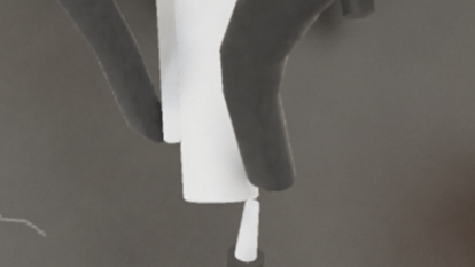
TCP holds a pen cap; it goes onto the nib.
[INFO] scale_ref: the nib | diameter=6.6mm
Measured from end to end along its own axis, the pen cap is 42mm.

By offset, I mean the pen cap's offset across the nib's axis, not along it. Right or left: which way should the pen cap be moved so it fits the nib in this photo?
right

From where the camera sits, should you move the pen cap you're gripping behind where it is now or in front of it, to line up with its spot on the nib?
Behind

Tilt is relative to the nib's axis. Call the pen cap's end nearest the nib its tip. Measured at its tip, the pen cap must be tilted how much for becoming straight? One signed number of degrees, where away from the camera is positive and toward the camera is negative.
+26°

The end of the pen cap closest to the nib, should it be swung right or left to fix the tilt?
It should be swung left.
